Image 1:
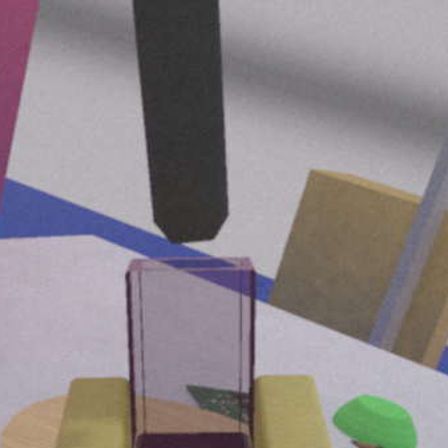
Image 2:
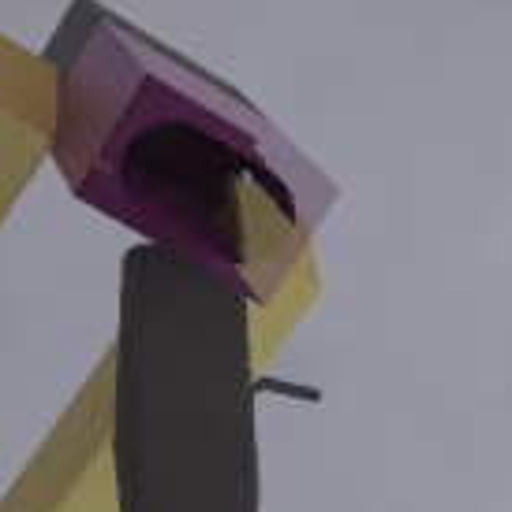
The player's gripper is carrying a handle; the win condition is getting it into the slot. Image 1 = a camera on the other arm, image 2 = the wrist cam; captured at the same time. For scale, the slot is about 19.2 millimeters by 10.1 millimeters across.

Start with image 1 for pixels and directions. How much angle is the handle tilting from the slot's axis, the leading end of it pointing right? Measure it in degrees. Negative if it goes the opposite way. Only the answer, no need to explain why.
+3
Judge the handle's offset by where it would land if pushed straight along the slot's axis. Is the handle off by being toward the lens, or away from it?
Toward the lens, 7.0 mm.
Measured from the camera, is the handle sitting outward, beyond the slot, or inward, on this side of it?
Inward
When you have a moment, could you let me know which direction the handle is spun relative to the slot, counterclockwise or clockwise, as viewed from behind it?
Counterclockwise
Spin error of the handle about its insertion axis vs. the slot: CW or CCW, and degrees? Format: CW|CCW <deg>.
CCW 4
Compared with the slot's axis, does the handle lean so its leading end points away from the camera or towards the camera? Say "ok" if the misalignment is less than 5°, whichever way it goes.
Away
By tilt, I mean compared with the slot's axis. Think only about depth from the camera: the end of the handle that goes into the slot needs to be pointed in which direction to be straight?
Toward the camera
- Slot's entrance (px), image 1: (190, 263)
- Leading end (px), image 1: (192, 240)
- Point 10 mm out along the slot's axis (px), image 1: (189, 208)
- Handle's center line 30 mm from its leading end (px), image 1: (179, 56)
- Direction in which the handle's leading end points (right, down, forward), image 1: [0.08, 0.86, 0.51]
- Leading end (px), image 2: (184, 268)
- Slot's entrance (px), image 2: (208, 193)
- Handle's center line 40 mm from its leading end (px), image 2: (186, 451)
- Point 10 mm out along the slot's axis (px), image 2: (226, 216)
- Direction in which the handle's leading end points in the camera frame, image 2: [0.00, -0.51, 0.86]
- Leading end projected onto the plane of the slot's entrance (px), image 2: (175, 255)
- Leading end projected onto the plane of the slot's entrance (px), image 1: (193, 270)
